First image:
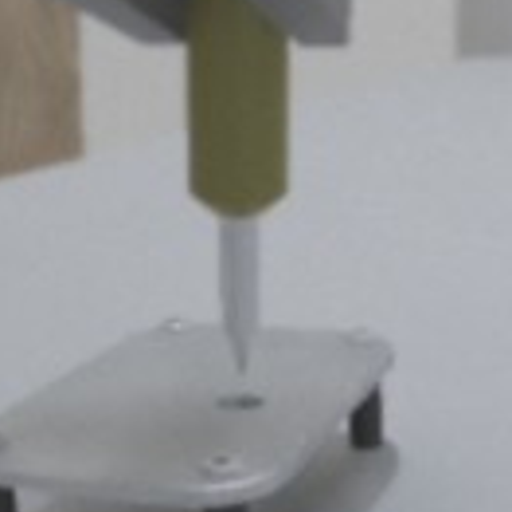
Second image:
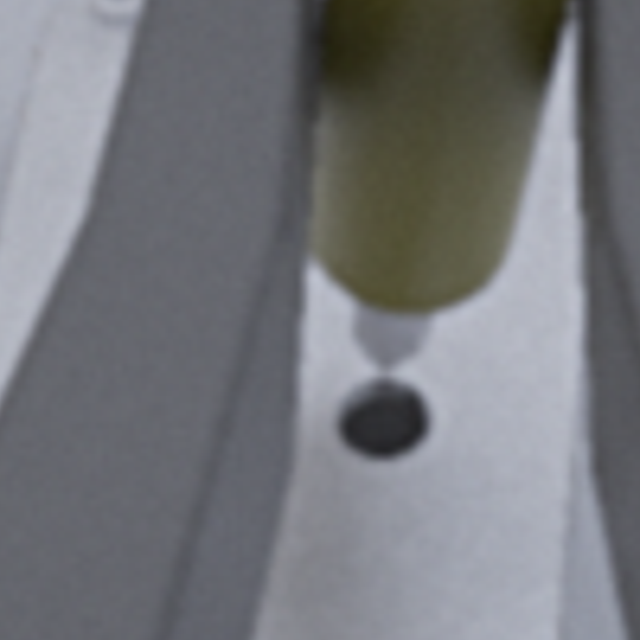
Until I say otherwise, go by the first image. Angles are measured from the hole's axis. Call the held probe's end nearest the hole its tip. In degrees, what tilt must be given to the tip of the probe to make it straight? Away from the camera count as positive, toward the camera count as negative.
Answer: -11.9°

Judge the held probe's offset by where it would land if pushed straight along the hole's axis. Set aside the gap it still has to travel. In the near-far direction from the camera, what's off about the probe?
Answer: It's too far from the camera.
